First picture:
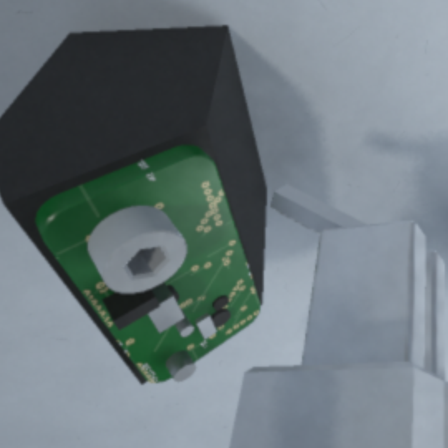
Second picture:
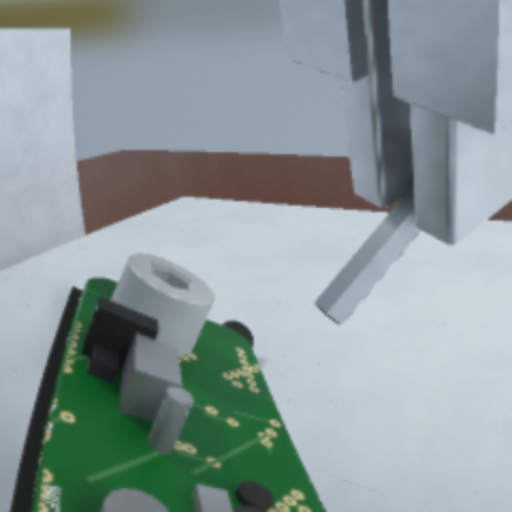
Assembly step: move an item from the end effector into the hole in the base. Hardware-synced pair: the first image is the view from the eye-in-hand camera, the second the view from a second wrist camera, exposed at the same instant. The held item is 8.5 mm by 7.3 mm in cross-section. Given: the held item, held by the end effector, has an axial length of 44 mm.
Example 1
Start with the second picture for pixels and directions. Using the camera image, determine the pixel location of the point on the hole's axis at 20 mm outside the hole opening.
(218, 179)
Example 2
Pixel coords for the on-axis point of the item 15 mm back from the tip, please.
(373, 260)
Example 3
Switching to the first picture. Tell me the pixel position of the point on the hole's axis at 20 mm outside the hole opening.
(183, 318)
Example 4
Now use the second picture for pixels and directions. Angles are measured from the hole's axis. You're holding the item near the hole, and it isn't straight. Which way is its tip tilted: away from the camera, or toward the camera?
toward
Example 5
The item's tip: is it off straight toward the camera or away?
Toward, by 5°.
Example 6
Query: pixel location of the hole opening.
(172, 276)
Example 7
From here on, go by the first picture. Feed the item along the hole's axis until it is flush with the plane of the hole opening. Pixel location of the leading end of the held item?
(272, 189)
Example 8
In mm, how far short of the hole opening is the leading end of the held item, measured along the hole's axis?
4 mm
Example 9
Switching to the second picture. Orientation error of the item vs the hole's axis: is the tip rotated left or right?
left
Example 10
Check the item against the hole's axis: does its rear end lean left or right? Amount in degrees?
13° right
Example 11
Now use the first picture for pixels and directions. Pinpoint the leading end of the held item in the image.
(280, 197)
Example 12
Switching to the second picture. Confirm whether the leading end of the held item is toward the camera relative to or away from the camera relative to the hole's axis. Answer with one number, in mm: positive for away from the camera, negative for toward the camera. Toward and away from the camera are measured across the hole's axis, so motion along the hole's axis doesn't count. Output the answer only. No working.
13
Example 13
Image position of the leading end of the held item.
(327, 314)
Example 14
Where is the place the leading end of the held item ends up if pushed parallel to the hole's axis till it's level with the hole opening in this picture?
(319, 331)
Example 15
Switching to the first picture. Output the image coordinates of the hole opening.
(148, 262)
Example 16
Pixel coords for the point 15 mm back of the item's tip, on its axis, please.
(322, 219)
